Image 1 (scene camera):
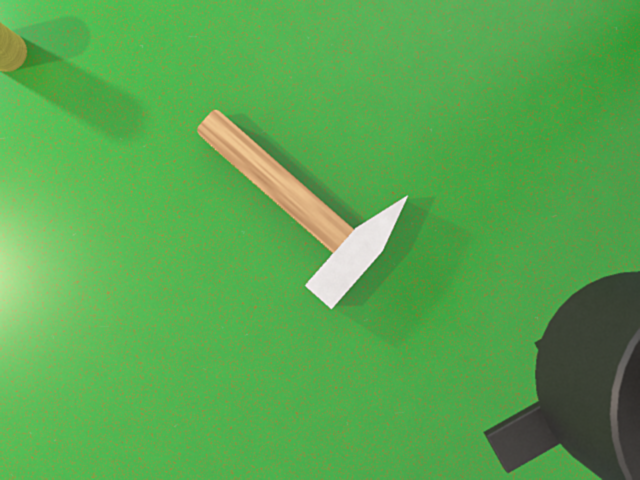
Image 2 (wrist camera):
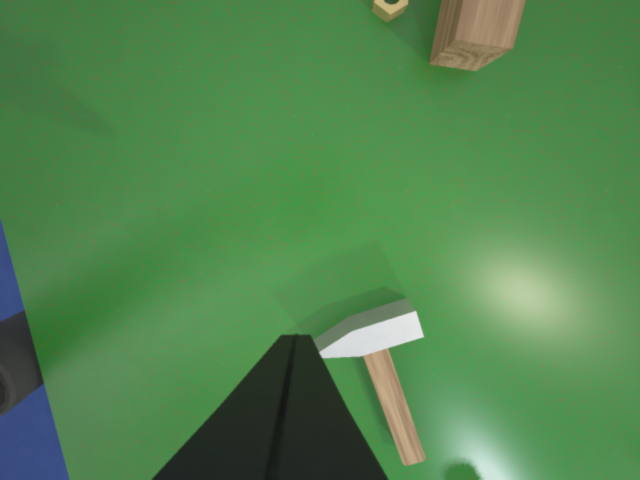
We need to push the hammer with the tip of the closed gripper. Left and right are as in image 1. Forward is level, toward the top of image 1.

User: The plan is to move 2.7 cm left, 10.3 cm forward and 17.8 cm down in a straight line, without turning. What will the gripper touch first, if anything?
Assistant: The table
